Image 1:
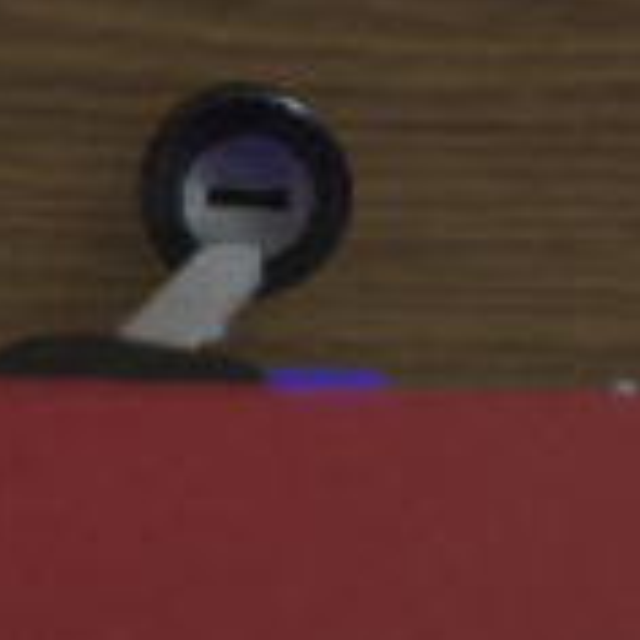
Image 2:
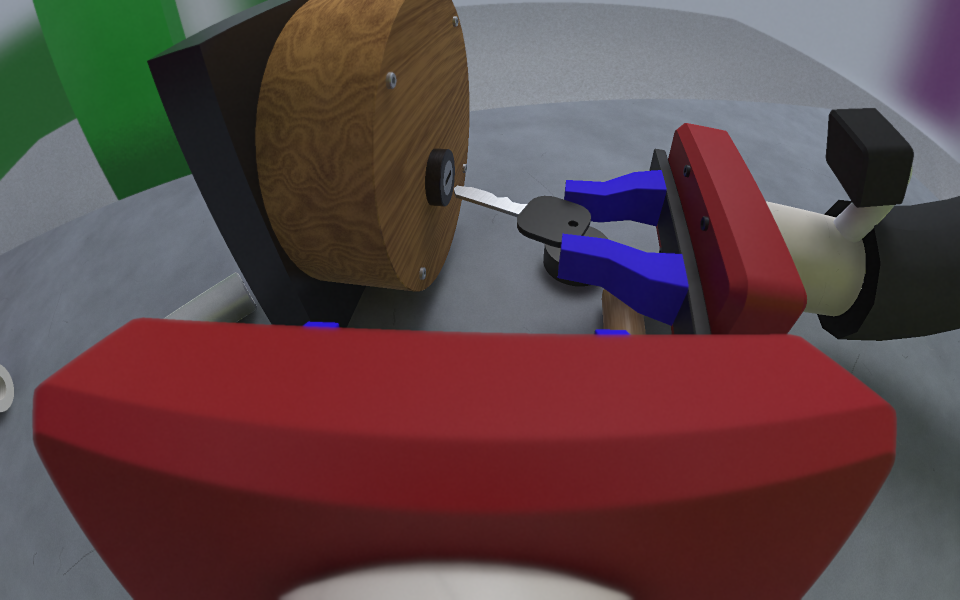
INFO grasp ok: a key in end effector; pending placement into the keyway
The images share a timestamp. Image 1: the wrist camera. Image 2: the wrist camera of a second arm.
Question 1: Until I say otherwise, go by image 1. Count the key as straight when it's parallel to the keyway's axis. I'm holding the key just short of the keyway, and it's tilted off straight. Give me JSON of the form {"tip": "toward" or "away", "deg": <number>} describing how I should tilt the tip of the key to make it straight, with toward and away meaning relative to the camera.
{"tip": "toward", "deg": 7}
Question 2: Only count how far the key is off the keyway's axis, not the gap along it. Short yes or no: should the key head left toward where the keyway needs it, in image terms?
No
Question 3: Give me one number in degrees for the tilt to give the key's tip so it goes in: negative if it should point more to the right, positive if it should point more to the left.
+19°
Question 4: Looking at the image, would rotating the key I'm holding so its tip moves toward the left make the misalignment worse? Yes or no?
No
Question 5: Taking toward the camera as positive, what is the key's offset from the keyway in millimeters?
-5.2 mm
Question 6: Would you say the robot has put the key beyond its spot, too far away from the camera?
Yes
